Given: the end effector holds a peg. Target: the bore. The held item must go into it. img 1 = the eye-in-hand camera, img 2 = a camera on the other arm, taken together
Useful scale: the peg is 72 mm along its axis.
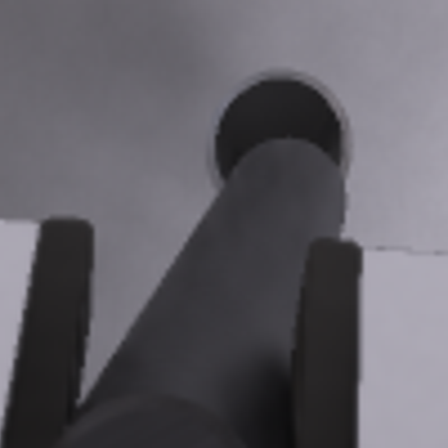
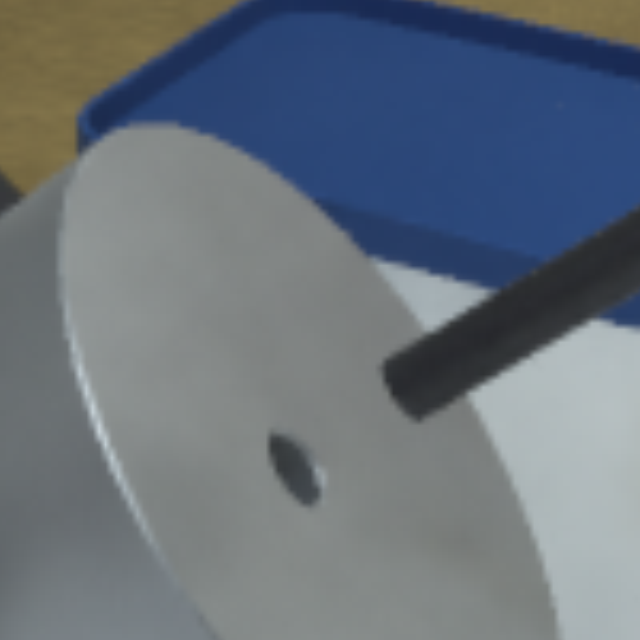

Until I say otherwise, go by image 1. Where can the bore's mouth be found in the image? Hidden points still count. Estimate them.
(279, 147)
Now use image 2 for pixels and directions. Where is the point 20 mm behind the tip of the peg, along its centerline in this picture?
(541, 307)
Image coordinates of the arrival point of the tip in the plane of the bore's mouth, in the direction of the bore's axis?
(291, 458)
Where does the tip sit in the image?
(399, 392)
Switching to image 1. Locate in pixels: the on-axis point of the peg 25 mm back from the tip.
(256, 270)
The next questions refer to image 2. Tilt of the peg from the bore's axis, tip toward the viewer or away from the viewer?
toward
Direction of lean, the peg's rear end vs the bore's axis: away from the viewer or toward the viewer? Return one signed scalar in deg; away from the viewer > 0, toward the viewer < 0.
5.2
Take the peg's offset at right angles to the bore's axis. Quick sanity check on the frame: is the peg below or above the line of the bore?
Above
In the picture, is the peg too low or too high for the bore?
It's too high in the picture.
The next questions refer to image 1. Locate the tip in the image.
(286, 201)
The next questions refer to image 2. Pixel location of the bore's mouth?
(297, 467)
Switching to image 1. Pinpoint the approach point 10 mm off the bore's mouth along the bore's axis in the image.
(281, 166)
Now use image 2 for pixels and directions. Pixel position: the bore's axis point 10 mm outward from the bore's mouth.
(361, 429)
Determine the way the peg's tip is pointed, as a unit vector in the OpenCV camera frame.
[-0.81, 0.49, 0.33]
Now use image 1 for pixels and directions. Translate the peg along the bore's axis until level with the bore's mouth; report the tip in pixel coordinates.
(281, 165)
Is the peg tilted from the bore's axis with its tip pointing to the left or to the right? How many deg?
right, 5.2 degrees
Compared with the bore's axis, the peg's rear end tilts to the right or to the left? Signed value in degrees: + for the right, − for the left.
-5.2
